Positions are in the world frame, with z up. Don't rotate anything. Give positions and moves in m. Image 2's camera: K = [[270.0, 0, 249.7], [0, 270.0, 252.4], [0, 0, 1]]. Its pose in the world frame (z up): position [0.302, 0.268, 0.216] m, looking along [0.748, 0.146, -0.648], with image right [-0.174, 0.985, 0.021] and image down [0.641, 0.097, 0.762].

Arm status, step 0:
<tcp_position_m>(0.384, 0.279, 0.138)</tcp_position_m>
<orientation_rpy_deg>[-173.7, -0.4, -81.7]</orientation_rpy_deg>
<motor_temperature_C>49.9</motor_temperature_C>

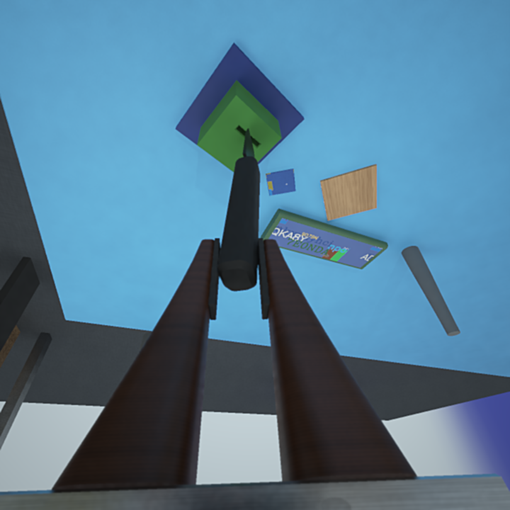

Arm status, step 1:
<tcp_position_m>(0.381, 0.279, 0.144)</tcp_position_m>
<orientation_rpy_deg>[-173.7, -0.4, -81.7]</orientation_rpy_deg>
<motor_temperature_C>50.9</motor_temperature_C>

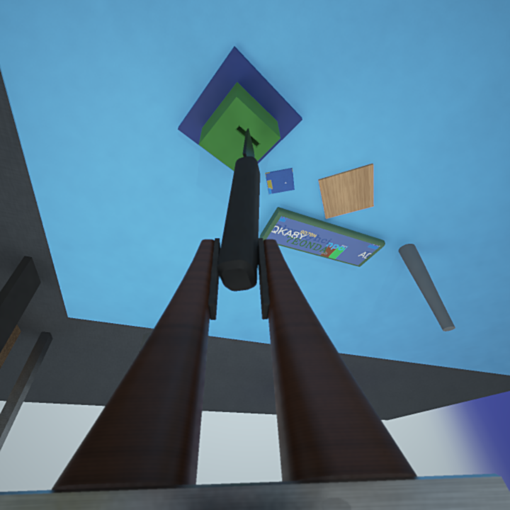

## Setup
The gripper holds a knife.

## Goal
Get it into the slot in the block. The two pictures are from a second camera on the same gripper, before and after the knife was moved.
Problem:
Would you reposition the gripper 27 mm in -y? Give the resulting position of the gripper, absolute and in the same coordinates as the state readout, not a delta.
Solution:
(0.381, 0.252, 0.144)
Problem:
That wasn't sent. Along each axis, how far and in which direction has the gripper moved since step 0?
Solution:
(-0.003, 0.000, 0.006)
